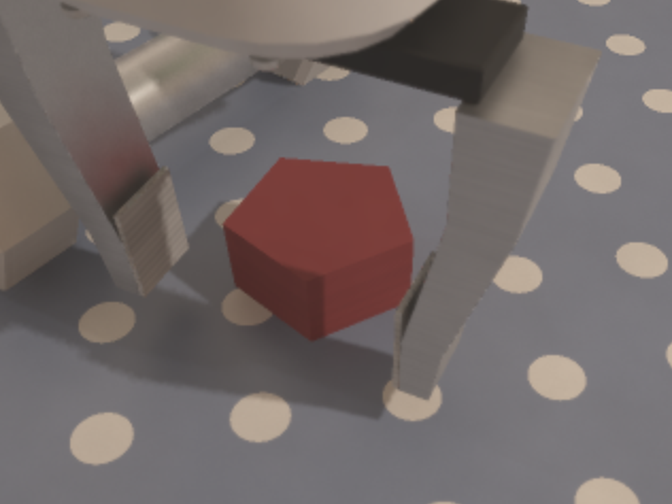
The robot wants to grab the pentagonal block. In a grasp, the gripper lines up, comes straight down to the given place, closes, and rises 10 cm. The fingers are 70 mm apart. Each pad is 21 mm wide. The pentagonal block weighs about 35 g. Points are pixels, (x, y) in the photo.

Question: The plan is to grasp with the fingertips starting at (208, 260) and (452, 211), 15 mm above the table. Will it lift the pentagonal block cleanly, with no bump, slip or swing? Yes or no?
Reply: Yes
